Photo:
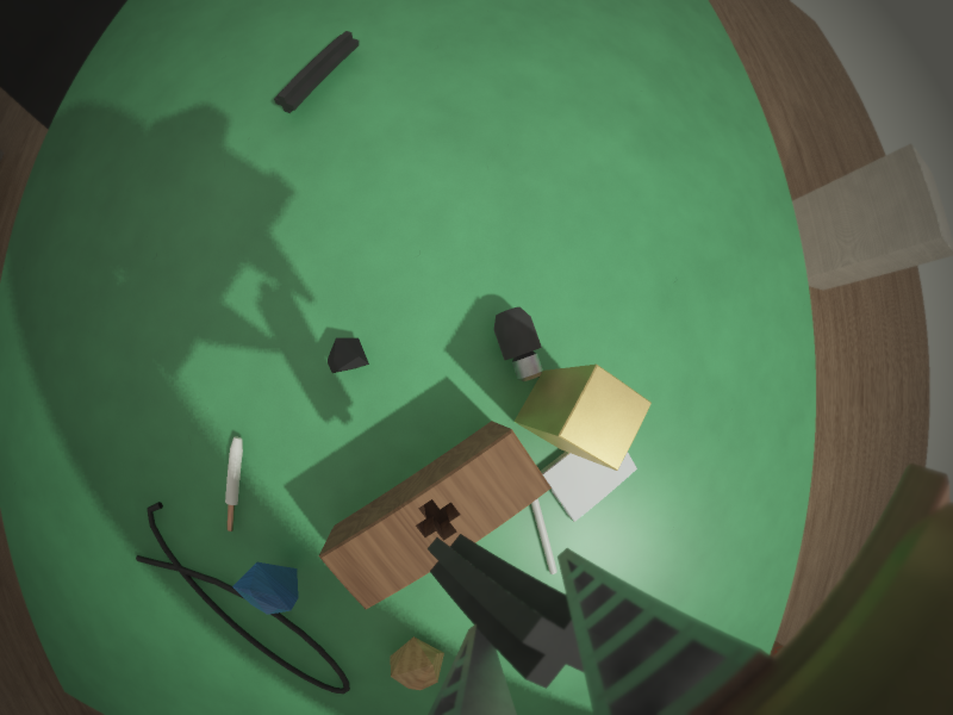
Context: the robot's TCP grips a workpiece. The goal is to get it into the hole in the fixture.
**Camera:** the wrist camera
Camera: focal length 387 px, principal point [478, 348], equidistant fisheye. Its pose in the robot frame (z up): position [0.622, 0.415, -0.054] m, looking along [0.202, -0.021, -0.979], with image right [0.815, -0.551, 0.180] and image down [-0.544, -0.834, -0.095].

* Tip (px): [451, 556]
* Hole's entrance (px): [437, 520]
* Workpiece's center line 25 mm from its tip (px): [474, 577]
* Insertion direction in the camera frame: [-0.18, 0.09, 0.98]
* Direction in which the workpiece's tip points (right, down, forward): [-0.33, 0.26, 0.91]
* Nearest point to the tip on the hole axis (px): [447, 556]
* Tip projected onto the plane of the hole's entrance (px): [441, 520]
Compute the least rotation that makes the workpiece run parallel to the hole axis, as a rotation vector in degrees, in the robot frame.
[3, -13, 0]
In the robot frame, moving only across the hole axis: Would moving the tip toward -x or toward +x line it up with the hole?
-x
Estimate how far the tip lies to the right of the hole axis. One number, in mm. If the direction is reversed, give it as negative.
1.4
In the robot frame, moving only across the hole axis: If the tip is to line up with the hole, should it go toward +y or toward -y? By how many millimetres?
0.9 mm +y
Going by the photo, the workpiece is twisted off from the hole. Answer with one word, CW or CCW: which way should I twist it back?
CW
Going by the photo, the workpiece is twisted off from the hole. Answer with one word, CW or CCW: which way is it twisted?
CCW
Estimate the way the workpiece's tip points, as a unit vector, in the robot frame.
[-0.23, -0.05, -0.97]
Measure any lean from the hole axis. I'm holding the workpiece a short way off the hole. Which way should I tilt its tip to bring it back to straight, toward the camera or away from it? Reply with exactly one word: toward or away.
toward
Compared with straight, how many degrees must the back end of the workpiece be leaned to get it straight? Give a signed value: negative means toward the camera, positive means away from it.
+7.8°
